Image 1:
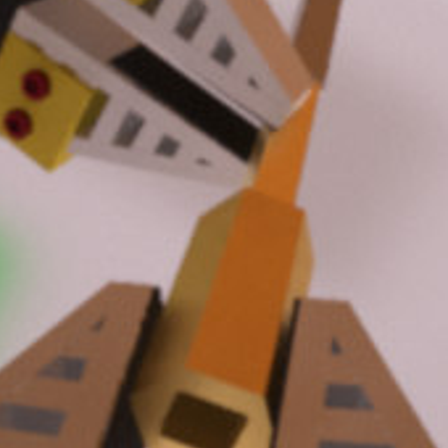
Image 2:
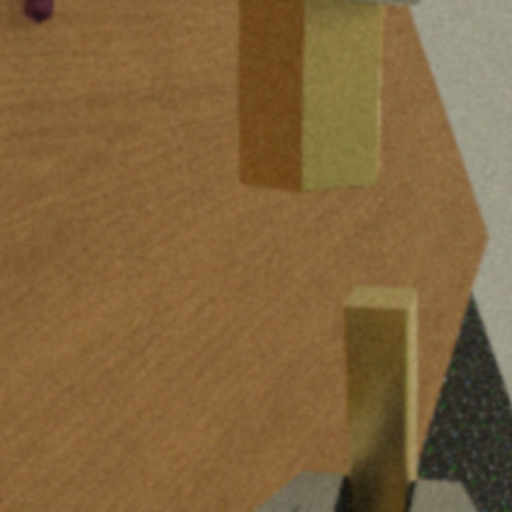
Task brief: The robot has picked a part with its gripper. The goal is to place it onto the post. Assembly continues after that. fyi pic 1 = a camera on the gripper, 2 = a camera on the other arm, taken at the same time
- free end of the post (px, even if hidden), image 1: [258, 226]
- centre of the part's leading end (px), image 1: [257, 237]
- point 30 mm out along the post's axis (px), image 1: [215, 385]
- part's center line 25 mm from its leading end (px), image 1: [213, 389]
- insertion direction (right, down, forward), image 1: [0.12, -0.45, 0.88]
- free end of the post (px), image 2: [381, 296]
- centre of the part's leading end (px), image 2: [311, 177]
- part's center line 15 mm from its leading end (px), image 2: [313, 14]
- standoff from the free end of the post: 11.8 mm
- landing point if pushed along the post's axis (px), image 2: [314, 299]
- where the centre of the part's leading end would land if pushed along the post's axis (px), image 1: [271, 185]
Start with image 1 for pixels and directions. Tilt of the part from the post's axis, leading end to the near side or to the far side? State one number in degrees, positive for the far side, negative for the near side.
-1
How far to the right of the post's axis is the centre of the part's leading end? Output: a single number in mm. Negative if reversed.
+0.2
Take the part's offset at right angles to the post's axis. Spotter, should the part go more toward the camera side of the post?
No
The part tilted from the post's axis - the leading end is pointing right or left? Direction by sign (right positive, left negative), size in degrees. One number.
+1
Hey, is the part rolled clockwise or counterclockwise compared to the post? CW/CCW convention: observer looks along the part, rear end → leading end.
counterclockwise
